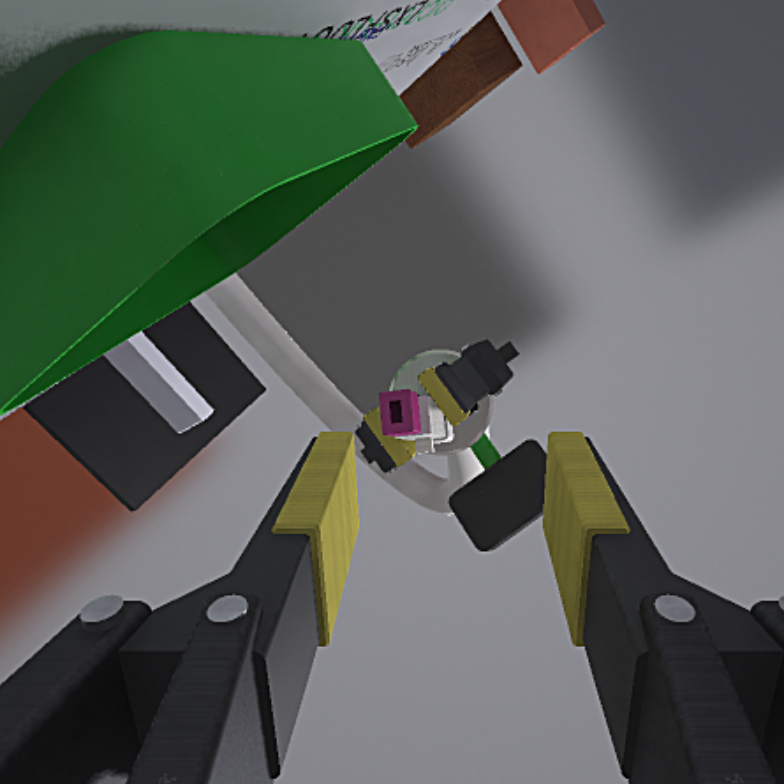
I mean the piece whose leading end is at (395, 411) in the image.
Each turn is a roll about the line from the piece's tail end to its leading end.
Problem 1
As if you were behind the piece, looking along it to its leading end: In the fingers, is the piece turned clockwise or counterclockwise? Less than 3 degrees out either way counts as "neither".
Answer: counterclockwise
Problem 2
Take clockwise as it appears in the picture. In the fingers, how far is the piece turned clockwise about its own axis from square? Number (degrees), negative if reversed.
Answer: +29.0
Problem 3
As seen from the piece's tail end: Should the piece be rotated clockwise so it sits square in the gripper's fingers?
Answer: yes
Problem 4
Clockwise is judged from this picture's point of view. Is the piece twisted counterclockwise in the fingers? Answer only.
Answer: no
